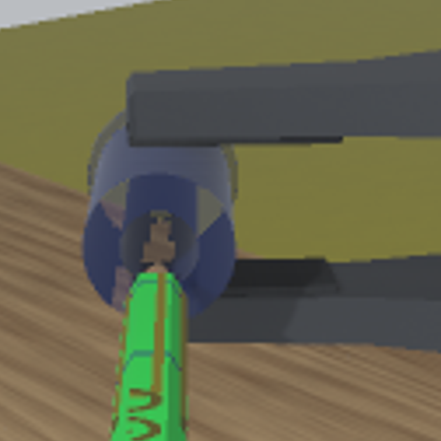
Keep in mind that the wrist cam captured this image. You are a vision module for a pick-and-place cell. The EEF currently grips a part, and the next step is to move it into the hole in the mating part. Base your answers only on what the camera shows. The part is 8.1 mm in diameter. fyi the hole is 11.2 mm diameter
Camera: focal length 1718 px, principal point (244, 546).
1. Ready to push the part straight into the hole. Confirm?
Yes. It's lined up and straight, so guide it straight in.
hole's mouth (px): (159, 250)
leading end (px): (158, 264)
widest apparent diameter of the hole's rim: 78 px
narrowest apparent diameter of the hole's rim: 76 px
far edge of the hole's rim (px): (157, 287)
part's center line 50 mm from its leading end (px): (151, 389)
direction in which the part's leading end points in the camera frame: [-0.03, -0.43, 0.90]
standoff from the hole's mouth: 0.74 cm
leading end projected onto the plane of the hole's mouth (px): (159, 250)
